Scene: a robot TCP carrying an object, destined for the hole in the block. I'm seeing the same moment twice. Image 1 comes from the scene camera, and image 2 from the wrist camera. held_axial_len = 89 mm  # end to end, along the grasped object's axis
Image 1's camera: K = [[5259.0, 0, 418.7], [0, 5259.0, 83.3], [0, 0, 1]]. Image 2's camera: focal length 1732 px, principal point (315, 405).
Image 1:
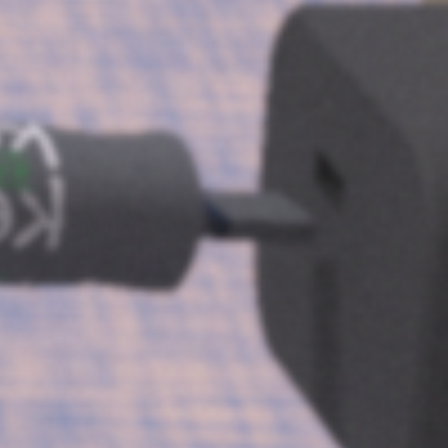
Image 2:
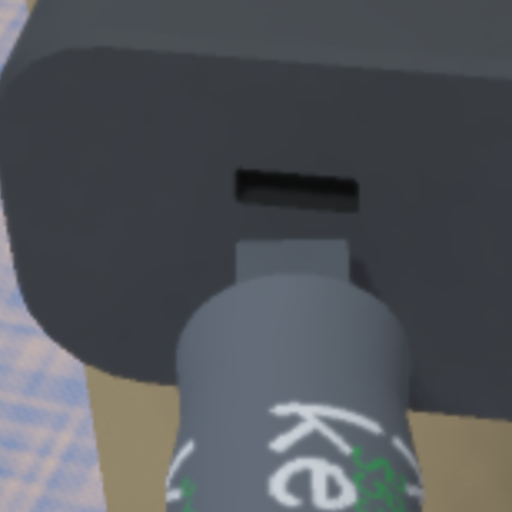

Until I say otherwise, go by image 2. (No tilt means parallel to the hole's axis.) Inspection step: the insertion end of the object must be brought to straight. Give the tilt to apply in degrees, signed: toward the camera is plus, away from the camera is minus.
9°

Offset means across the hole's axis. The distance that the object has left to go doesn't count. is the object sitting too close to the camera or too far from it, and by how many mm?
too far from the camera, 4.1 mm

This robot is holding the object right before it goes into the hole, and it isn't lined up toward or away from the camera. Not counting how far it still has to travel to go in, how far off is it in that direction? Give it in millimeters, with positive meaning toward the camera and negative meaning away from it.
-4.1 mm

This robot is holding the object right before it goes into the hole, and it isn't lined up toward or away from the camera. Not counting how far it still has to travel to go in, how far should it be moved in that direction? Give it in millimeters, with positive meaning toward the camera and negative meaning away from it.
+4.1 mm

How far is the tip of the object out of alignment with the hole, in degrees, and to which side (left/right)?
8 degrees, left

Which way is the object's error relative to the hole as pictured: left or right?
Right
